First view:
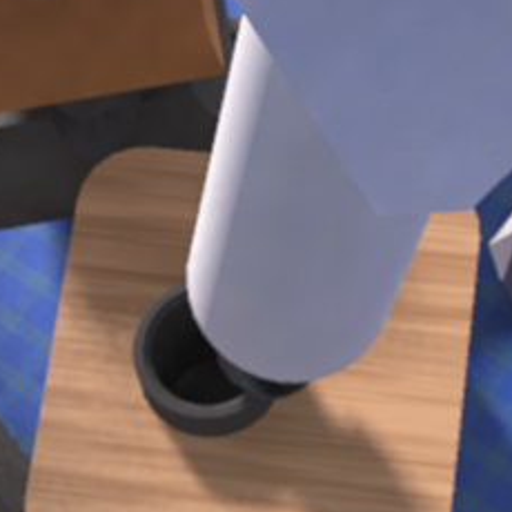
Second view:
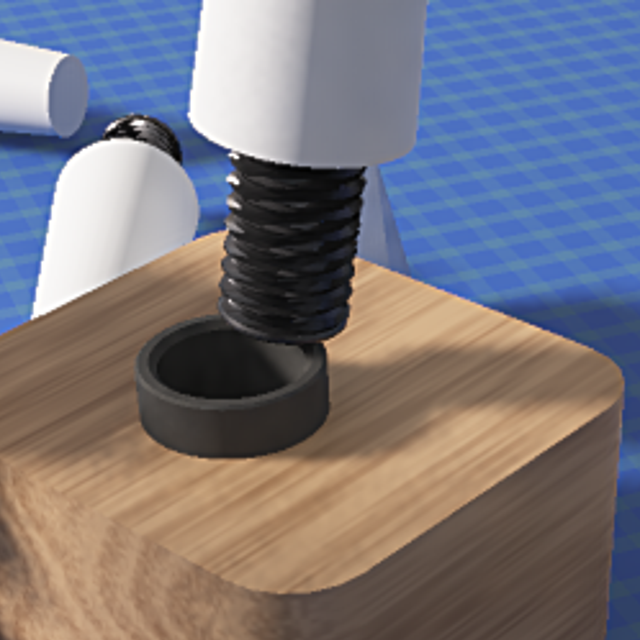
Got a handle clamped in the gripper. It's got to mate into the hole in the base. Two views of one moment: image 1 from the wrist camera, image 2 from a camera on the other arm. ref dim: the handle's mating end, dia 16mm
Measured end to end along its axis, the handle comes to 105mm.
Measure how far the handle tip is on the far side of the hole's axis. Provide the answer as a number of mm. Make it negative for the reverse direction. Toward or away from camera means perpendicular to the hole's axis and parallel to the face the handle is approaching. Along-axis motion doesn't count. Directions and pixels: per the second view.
6.5
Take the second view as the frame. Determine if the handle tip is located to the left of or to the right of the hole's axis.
right
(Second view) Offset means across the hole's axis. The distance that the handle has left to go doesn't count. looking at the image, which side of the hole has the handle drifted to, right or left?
right
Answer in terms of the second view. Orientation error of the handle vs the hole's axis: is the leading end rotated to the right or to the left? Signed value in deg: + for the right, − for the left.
-8.7
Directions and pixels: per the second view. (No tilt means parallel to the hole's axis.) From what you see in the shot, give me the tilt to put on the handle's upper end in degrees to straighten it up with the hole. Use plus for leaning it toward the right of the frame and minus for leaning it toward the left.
-8.7°
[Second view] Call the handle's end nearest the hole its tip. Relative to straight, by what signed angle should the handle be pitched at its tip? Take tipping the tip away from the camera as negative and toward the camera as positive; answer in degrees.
-2.6°
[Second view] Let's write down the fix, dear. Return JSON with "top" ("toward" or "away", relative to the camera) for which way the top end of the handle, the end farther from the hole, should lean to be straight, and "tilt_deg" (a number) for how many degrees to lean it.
{"top": "toward", "tilt_deg": 2.6}
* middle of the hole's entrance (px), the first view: [207, 347]
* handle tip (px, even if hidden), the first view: [269, 348]
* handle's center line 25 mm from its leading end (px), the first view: [292, 276]
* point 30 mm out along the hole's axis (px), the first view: [188, 236]
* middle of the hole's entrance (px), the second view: [230, 357]
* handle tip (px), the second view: [282, 317]
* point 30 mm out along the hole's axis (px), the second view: [210, 108]
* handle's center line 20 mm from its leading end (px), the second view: [300, 155]
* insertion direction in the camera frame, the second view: [0.02, 0.77, 0.64]
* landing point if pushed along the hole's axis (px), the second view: [283, 326]
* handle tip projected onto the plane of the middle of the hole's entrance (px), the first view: [269, 352]
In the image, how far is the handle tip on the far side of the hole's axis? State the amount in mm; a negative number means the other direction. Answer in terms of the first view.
-1.9
